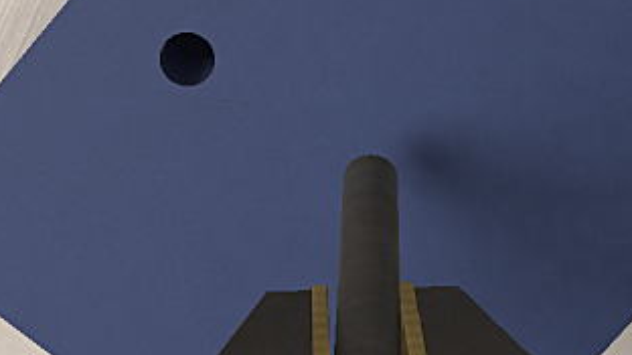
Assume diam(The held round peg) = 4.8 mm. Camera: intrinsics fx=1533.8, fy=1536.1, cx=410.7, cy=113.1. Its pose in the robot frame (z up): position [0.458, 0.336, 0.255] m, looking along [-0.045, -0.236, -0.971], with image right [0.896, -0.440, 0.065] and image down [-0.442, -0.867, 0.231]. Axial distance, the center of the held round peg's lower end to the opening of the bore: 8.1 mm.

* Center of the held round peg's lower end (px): (370, 177)
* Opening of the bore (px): (187, 59)
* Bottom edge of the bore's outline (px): (188, 86)
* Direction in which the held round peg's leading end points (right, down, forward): [-0.02, -0.41, 0.91]
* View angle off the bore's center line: 12°
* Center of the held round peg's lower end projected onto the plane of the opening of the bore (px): (367, 153)
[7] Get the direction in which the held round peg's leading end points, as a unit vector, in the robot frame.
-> [0.12, 0.15, -0.98]
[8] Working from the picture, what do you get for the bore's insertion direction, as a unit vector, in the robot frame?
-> [0.00, 0.00, -1.00]
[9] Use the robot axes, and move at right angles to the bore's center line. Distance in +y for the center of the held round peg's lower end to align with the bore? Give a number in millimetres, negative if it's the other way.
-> 15.3
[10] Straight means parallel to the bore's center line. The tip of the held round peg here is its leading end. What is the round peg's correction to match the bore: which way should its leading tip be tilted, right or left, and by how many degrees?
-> Left, 3 degrees
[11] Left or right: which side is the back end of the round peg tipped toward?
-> Left
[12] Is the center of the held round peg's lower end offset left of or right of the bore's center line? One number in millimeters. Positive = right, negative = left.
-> 16.2
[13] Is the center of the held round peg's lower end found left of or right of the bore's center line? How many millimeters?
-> Right, 16.2 mm
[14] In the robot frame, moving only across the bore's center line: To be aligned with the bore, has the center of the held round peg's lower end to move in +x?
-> No
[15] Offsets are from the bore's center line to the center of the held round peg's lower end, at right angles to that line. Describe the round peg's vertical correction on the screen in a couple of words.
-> Move it up
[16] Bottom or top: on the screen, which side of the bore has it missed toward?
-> bottom
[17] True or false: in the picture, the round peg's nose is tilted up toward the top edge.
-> True
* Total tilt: 11°
